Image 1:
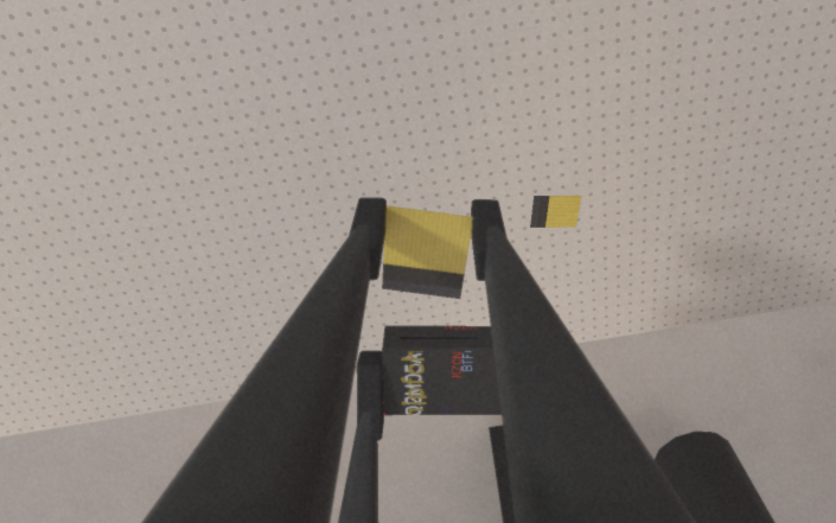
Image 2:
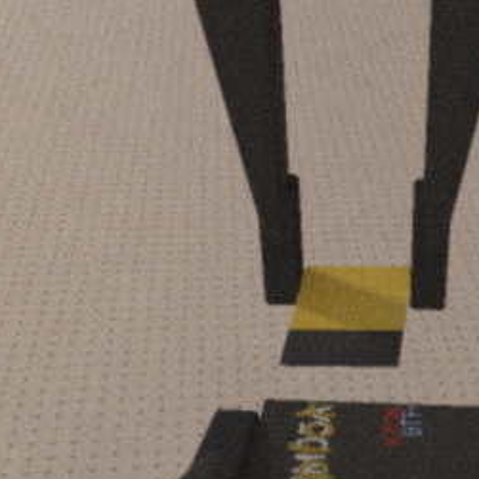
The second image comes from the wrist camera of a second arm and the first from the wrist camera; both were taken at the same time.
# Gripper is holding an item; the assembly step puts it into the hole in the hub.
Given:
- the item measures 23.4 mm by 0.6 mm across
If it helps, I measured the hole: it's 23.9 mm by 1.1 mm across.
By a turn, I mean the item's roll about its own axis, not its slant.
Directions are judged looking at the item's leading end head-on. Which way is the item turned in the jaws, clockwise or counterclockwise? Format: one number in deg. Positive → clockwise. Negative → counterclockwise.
-6
